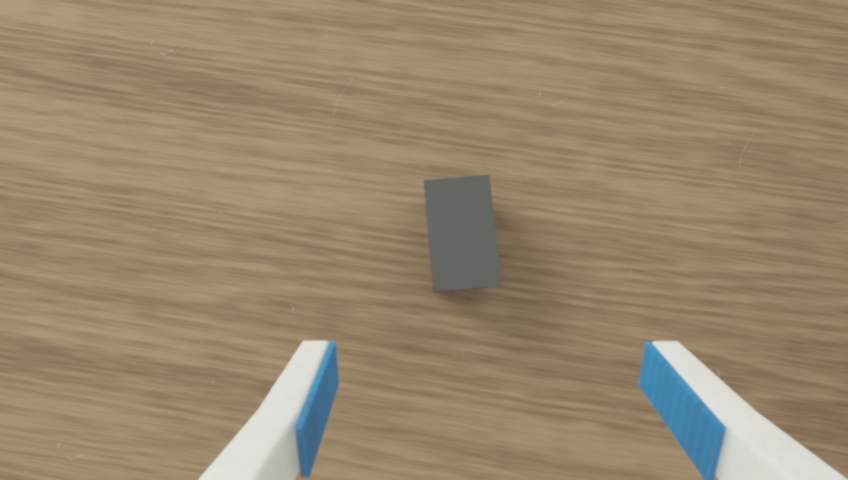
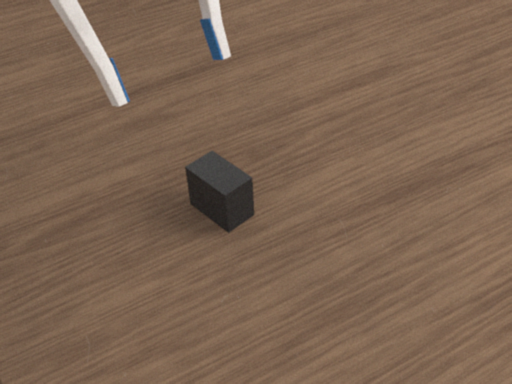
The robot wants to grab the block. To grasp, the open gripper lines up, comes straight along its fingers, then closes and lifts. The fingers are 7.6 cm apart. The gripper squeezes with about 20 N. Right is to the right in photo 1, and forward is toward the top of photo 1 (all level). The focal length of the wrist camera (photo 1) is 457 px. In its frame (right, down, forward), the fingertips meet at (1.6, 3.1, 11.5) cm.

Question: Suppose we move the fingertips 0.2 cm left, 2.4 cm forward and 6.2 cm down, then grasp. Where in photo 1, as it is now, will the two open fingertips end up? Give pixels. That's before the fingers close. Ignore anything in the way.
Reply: (366, 278) and (560, 278)

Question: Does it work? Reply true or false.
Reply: true

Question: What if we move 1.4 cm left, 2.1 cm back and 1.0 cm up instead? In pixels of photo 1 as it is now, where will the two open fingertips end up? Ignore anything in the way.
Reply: (264, 463) and (604, 465)

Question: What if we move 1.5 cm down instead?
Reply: (348, 355) and (617, 355)

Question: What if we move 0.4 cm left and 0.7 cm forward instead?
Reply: (324, 336) and (625, 336)

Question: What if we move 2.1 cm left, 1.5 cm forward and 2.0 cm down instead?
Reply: (283, 303) and (536, 303)

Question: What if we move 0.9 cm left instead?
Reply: (303, 362) and (605, 363)

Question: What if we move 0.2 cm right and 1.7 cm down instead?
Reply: (358, 354) and (622, 354)

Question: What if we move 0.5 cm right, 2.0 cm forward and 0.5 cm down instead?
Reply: (363, 285) and (647, 285)
